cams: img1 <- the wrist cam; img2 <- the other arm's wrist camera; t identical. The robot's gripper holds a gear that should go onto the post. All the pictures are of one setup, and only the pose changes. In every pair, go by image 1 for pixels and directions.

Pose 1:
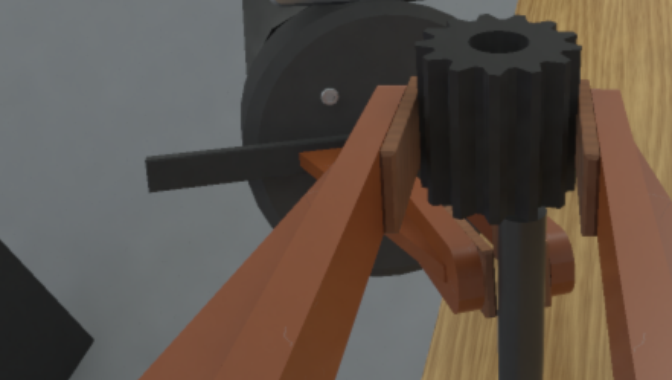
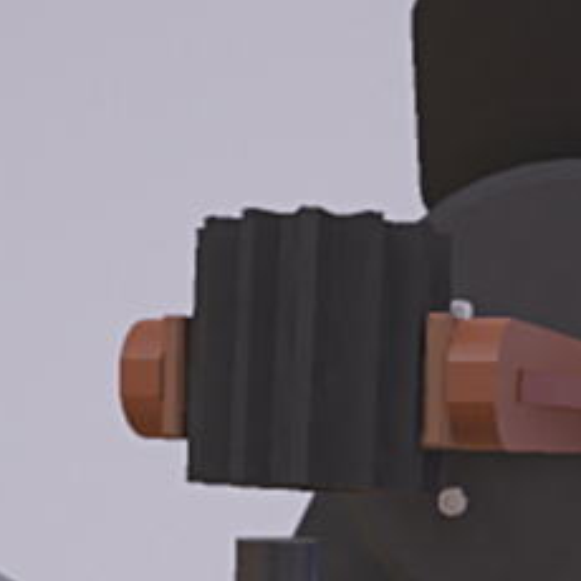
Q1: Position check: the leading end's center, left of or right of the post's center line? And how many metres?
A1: Left, 0.0038 m
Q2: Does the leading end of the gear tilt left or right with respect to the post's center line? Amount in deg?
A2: 0°
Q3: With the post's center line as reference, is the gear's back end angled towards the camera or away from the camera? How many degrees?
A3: Towards, 4°
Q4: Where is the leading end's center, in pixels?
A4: (498, 182)
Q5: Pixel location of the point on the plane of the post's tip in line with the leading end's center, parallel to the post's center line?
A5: (498, 210)
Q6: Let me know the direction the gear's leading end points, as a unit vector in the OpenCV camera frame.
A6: [-0.02, 0.91, 0.42]

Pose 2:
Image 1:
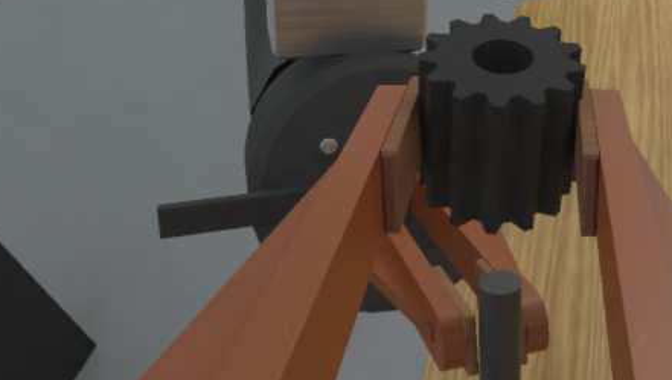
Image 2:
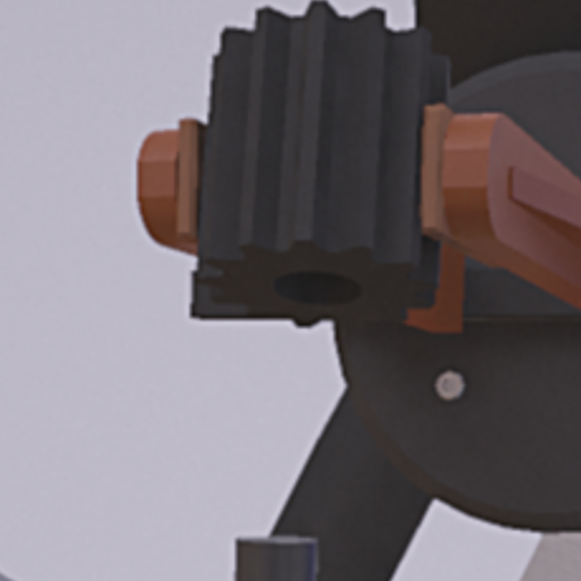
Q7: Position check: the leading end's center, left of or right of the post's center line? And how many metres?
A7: Left, 0.0008 m
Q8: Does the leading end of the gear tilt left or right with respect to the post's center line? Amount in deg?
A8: Left, 3°
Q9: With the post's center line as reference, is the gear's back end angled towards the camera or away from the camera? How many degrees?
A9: Towards, 15°
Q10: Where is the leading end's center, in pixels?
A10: (495, 180)
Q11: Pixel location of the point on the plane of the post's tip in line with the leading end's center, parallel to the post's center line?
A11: (495, 310)
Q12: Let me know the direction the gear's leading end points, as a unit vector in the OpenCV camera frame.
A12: [-0.07, 0.81, 0.58]
